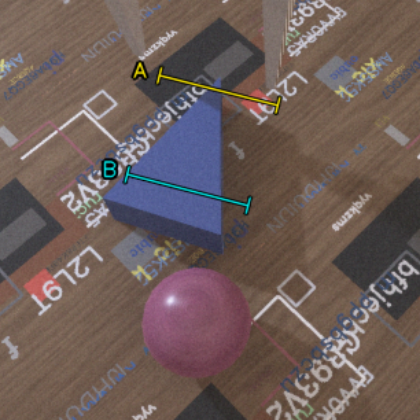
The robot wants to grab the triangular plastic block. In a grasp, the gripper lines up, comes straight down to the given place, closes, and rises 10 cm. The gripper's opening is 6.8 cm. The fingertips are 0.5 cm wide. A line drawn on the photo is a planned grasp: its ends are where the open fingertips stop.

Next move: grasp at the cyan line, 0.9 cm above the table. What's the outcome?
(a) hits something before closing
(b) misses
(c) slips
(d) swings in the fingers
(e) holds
e
